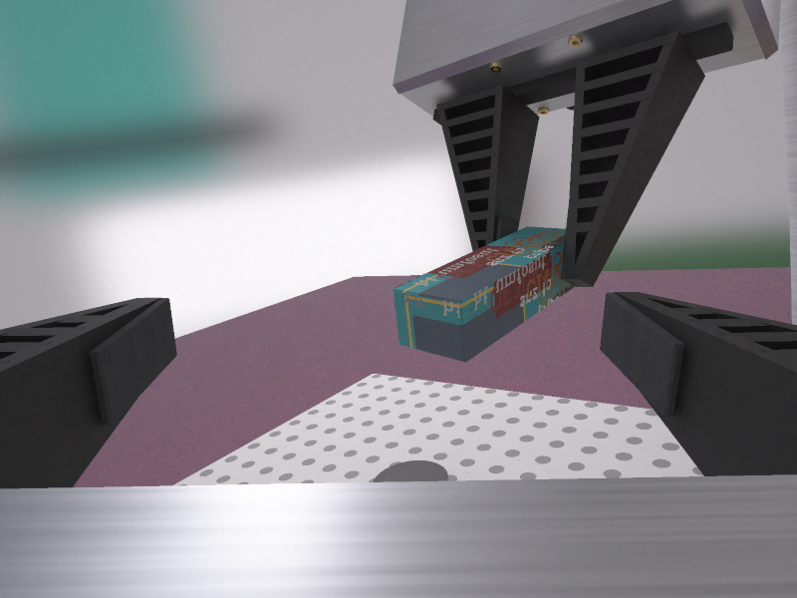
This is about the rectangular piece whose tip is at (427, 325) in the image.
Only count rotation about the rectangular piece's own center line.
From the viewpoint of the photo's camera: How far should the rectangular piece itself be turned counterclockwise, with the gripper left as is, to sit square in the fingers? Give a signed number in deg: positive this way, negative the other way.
8

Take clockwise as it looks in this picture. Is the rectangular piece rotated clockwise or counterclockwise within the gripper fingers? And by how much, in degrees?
clockwise, 8°

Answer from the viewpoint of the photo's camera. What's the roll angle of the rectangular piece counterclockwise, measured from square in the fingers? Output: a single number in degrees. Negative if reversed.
-8

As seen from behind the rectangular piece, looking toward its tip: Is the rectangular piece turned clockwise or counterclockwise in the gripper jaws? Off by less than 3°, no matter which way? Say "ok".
counterclockwise
